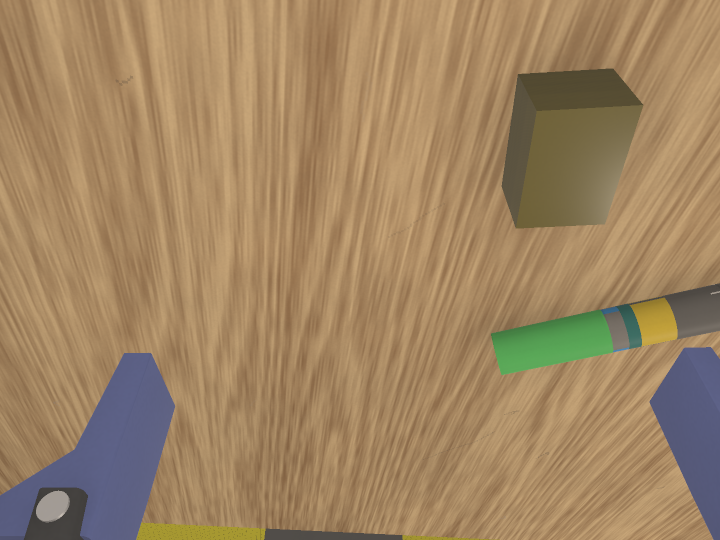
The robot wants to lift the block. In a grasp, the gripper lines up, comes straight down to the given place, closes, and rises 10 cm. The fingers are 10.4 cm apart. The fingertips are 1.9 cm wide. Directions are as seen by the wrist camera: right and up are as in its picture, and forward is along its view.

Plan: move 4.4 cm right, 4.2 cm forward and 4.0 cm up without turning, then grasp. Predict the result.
It's held firmly, and lifts cleanly.
